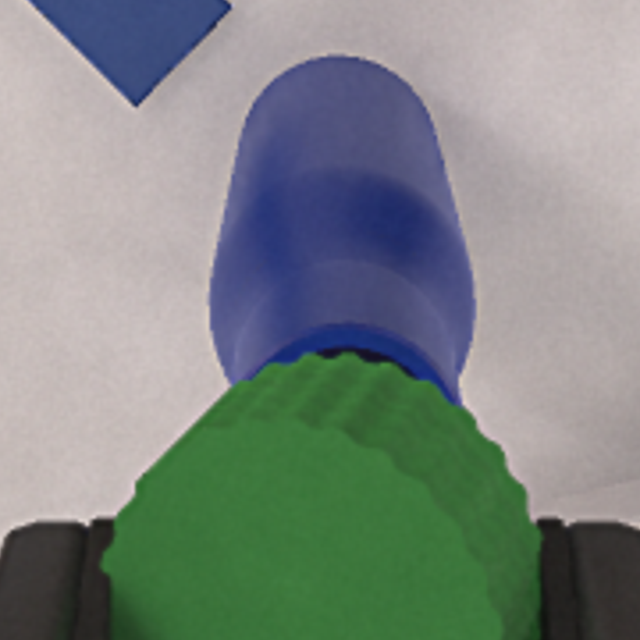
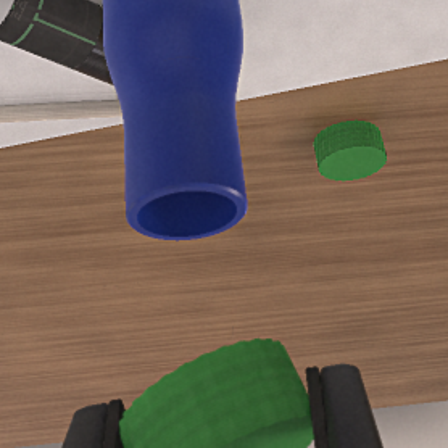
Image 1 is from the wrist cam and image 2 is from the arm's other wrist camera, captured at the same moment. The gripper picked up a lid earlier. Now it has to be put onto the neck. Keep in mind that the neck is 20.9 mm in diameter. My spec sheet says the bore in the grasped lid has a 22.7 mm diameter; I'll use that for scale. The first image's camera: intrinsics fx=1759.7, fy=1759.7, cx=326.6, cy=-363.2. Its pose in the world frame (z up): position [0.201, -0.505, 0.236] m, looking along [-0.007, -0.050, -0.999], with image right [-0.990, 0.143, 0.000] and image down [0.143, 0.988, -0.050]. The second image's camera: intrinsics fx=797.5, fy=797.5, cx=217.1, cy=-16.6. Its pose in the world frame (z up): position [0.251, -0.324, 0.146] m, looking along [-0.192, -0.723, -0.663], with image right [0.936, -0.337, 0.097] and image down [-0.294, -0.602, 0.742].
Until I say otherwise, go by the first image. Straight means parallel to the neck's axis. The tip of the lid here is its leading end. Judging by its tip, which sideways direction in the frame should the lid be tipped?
Left
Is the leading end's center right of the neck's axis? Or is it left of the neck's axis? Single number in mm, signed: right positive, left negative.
0.2
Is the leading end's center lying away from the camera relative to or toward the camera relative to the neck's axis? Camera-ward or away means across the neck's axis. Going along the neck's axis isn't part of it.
Toward
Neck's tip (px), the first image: (346, 450)
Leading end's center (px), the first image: (351, 555)
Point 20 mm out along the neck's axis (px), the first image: (349, 562)
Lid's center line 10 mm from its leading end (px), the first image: (303, 626)
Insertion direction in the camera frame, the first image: [0.00, 0.05, 1.00]
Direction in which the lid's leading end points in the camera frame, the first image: [0.32, 0.04, 0.95]
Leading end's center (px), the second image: (204, 390)
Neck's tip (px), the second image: (187, 214)
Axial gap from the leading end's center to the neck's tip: 26.9 mm
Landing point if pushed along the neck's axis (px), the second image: (191, 223)
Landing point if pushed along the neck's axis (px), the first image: (347, 405)
